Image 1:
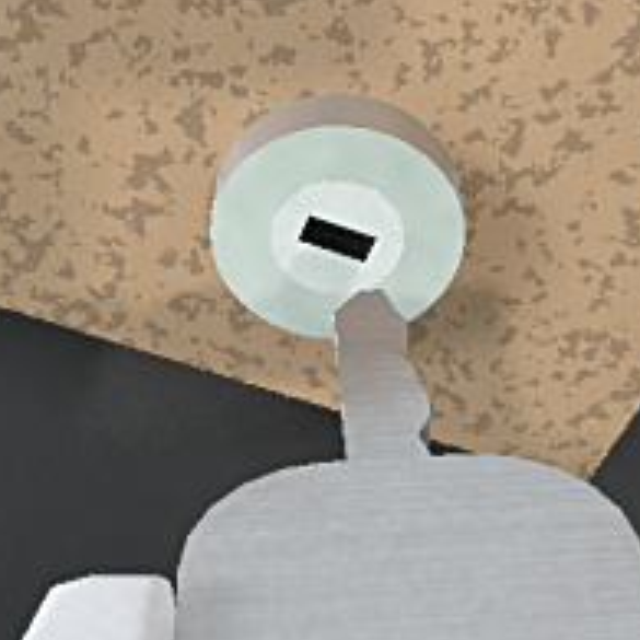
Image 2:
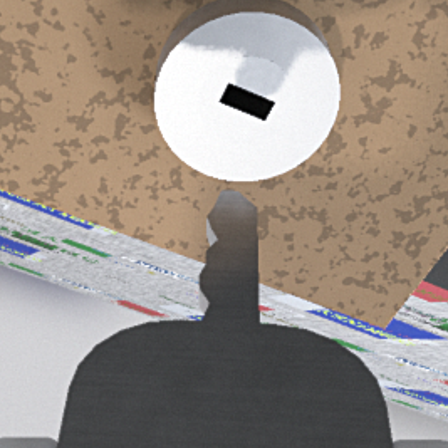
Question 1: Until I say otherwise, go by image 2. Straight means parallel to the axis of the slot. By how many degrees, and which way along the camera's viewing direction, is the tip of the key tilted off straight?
4° toward the camera

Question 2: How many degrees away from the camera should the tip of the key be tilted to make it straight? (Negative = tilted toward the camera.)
4°

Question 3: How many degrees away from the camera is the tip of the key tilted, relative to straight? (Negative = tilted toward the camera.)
-4°

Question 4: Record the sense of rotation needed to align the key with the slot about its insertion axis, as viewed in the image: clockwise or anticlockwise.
clockwise

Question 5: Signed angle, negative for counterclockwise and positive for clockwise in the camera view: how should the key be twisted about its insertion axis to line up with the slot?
24°

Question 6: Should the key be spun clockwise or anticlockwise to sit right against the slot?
clockwise

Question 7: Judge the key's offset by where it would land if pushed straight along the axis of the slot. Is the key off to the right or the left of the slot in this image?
The left

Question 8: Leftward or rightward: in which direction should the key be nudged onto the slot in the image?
Rightward

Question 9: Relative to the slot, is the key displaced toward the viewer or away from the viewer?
Away from the viewer

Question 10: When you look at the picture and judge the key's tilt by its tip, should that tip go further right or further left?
The tip should go further left.

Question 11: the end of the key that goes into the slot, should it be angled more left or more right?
left
